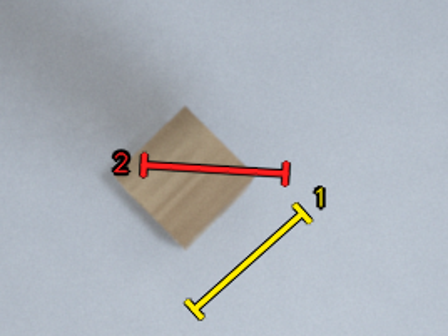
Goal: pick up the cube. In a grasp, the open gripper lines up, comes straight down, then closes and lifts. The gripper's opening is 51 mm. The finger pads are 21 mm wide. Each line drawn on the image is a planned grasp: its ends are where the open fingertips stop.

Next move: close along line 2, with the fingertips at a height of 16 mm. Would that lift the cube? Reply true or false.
false
